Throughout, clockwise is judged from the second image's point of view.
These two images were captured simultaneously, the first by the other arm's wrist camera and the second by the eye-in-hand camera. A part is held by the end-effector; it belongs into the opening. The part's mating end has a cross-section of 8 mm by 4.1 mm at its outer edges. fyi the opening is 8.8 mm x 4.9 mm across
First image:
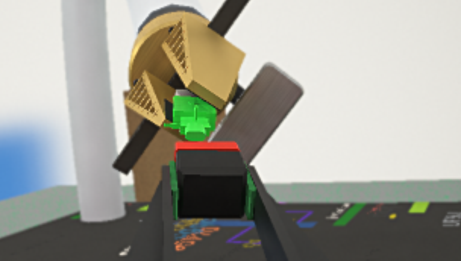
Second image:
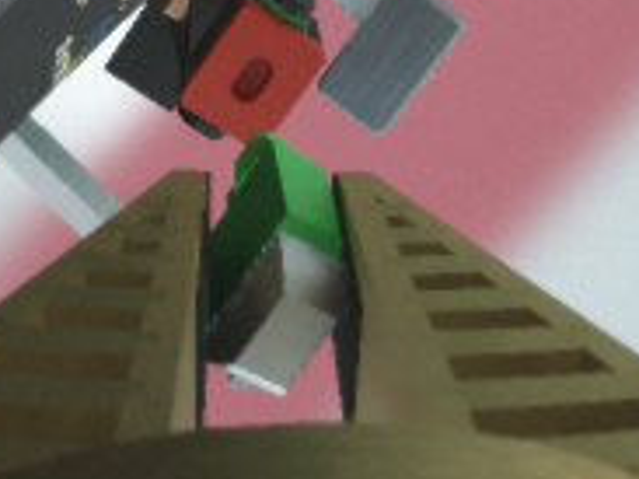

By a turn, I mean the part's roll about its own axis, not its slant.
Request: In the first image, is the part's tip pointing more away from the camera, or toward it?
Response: Toward

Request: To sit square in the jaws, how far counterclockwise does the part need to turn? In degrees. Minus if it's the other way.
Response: +30
